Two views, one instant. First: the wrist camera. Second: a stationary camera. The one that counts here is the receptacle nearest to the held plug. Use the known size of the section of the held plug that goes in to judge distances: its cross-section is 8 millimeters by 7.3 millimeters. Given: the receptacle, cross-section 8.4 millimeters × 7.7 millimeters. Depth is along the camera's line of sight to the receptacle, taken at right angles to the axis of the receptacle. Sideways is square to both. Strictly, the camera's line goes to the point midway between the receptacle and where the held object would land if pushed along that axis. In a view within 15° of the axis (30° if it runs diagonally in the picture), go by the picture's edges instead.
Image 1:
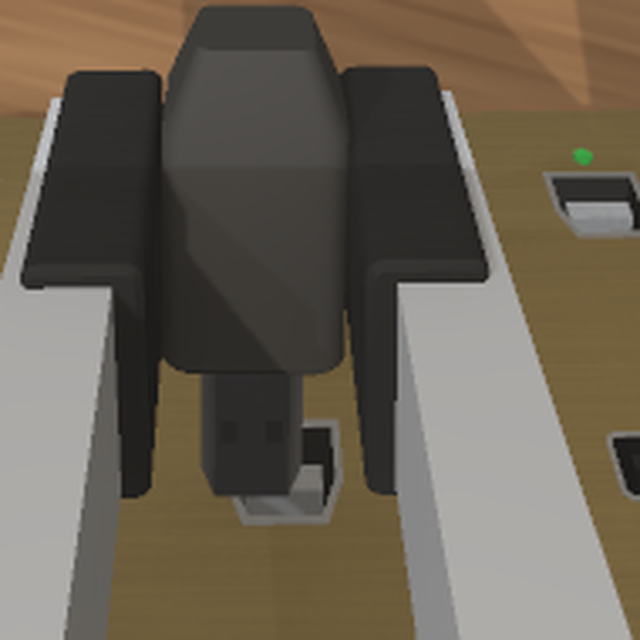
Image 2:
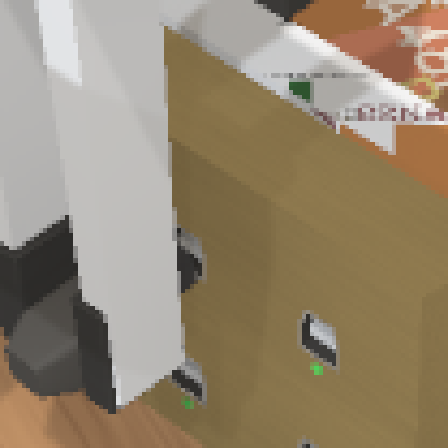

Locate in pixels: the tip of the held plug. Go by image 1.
(250, 461)
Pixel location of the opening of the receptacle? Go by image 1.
(283, 470)
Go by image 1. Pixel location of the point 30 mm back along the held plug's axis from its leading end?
(254, 105)
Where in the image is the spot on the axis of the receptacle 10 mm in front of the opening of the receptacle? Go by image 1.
(282, 376)
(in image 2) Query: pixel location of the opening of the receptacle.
(187, 250)
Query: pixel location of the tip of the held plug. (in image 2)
(180, 256)
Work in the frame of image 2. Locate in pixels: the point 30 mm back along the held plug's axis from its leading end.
(51, 352)
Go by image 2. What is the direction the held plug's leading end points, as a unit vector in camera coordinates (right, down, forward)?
[0.71, -0.51, 0.49]
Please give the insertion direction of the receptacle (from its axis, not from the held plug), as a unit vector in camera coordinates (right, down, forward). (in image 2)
[0.70, -0.37, 0.62]
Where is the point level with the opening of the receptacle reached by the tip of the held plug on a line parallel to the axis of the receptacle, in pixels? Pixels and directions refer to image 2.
(197, 247)
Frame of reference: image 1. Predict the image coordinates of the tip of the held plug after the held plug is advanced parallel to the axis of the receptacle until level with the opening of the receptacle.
(251, 497)
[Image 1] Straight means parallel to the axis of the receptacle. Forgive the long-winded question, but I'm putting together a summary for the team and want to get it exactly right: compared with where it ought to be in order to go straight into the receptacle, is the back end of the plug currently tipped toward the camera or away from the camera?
Away
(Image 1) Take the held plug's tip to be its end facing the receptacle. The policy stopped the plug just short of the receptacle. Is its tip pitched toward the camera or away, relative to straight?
Its tip is pitched toward the camera.
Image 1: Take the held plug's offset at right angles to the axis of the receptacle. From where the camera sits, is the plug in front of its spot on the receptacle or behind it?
in front
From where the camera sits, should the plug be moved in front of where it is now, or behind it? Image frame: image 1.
behind
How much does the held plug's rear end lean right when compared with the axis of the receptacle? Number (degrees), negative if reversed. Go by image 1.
1.3
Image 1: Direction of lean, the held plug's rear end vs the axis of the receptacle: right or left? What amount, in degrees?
Right, 1.3°
